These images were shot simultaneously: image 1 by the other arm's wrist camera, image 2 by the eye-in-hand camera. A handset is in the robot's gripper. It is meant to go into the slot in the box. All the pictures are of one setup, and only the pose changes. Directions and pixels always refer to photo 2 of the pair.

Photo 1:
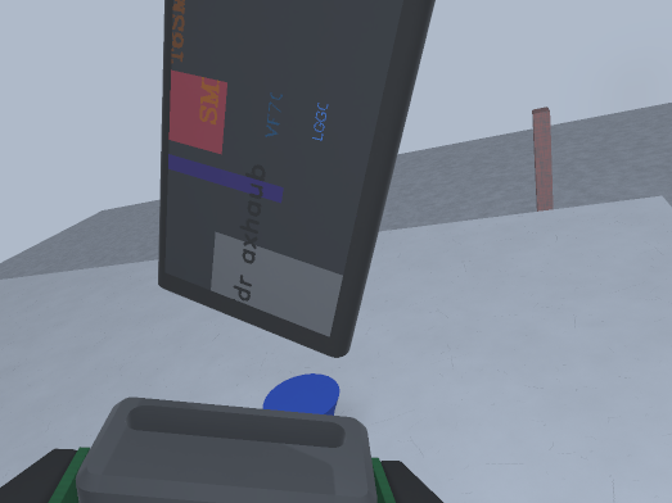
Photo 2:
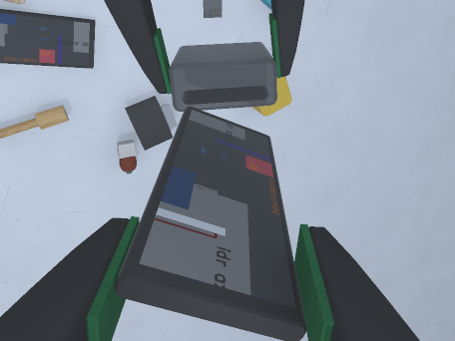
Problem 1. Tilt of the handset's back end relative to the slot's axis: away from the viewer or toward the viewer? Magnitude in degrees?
0 degrees
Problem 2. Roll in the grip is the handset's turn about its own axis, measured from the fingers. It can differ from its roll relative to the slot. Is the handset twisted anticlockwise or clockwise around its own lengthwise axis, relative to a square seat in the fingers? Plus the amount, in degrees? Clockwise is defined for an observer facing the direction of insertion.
18 degrees clockwise
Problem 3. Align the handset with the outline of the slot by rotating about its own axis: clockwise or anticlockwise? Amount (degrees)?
25 degrees anticlockwise
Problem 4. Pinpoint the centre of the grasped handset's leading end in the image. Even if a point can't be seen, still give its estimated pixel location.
(227,126)
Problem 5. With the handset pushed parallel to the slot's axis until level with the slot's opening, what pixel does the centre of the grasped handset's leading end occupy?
(226,111)
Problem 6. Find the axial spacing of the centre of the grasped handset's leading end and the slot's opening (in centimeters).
2.45

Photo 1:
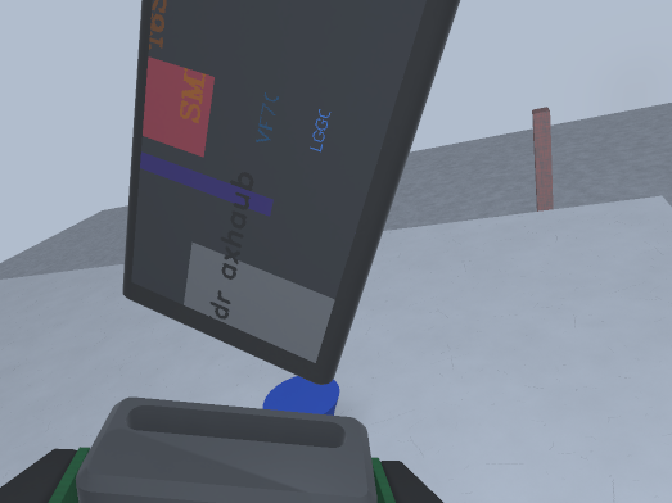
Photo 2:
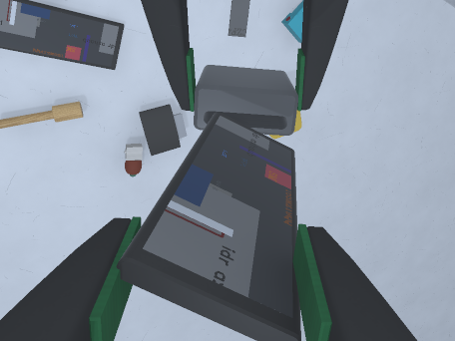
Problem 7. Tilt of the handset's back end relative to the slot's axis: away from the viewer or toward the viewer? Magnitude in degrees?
2 degrees toward
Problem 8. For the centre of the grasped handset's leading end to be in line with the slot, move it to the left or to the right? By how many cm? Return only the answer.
0.38 cm left
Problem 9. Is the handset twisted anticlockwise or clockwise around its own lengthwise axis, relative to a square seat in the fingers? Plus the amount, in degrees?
22 degrees clockwise
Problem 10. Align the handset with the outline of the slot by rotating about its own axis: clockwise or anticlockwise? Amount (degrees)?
22 degrees anticlockwise
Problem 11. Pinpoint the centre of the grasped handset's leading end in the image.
(253,135)
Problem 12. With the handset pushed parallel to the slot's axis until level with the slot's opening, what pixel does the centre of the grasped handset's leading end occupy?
(252,120)
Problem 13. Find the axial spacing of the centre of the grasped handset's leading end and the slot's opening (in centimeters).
2.57
